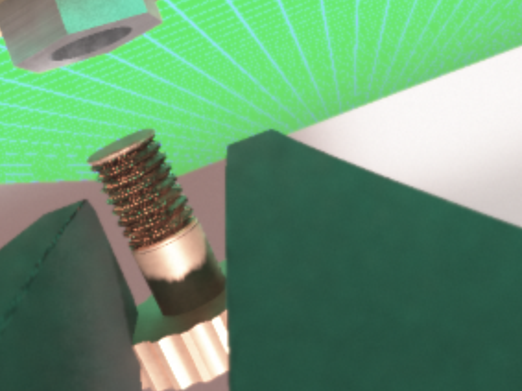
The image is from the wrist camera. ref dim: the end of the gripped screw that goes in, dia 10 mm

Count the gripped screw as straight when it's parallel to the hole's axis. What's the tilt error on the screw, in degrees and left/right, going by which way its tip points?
6° left
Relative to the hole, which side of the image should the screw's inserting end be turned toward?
Right
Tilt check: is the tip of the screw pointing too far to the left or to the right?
left
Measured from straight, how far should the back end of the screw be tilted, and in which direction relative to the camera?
13°, toward the camera
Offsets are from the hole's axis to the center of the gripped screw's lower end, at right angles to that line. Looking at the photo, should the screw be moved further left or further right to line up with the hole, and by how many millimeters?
Further right, 0.9 mm
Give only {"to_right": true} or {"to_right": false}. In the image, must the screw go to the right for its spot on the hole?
{"to_right": true}
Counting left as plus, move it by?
-0.9 mm
